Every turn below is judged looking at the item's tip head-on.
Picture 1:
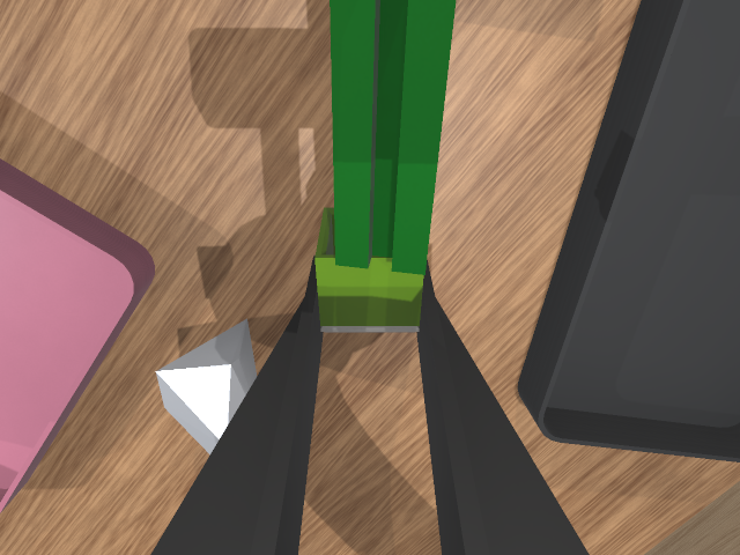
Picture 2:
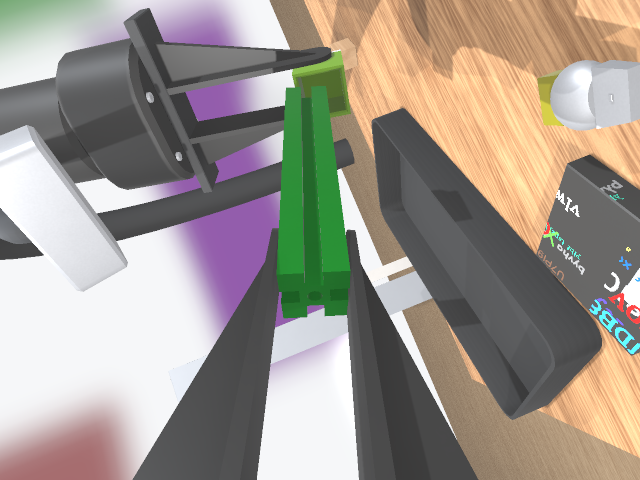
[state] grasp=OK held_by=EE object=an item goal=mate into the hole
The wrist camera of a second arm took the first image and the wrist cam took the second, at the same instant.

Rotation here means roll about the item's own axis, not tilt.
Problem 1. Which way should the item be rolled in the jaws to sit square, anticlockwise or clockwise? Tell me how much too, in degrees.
3° anticlockwise

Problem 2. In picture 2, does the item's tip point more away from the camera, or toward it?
Away

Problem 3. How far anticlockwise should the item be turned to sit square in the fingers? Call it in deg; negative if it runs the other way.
+3
